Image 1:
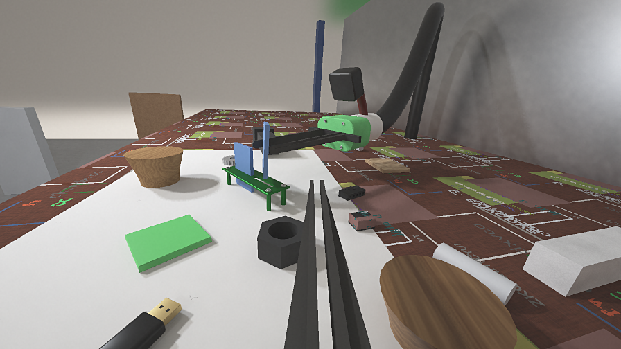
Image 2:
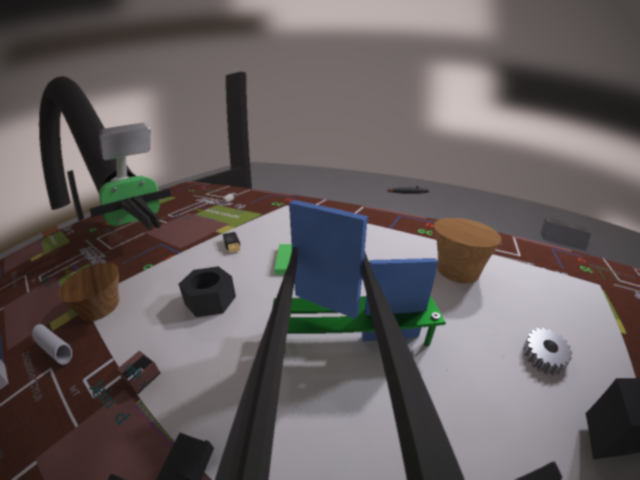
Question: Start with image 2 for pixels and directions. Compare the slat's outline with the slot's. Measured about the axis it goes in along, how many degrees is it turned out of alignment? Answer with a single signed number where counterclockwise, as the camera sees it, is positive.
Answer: -32 degrees
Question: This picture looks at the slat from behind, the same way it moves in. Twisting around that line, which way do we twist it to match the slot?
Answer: Counterclockwise.
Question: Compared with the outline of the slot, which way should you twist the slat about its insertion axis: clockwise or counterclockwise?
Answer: Twist it counterclockwise.
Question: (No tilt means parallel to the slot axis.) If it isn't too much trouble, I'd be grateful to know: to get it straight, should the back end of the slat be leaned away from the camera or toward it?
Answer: Away
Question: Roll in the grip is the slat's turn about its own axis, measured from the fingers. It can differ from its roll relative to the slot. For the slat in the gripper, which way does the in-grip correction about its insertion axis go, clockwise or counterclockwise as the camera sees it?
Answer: counterclockwise
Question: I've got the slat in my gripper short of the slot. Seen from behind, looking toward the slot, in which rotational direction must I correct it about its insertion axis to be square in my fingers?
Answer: Counter-clockwise
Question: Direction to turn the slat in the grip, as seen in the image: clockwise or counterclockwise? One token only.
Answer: counterclockwise
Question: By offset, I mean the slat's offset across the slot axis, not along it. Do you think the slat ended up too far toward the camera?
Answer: Yes
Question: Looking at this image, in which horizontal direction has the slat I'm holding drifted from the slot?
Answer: To the right.
